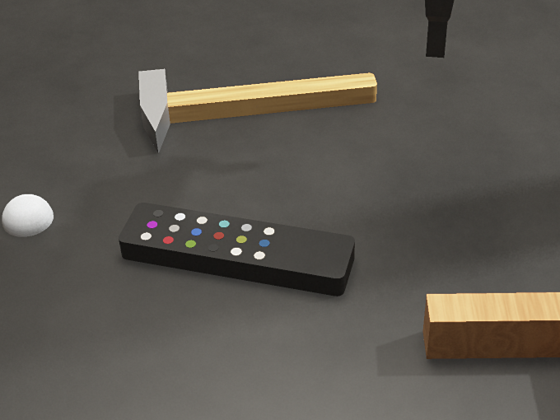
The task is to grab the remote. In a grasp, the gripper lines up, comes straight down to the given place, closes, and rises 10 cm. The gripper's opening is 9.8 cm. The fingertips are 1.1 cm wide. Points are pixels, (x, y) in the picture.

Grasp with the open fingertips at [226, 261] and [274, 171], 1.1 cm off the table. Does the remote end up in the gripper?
No.
